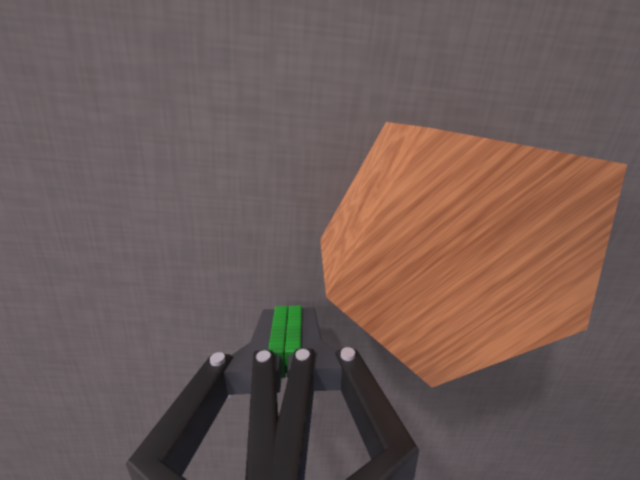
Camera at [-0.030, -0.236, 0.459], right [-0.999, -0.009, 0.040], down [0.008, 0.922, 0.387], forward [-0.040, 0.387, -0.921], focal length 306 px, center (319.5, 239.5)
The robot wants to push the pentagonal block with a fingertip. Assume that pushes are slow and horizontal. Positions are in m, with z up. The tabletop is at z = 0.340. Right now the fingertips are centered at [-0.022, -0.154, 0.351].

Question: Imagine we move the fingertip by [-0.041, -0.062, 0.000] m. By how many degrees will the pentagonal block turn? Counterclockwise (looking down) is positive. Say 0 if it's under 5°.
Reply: -36
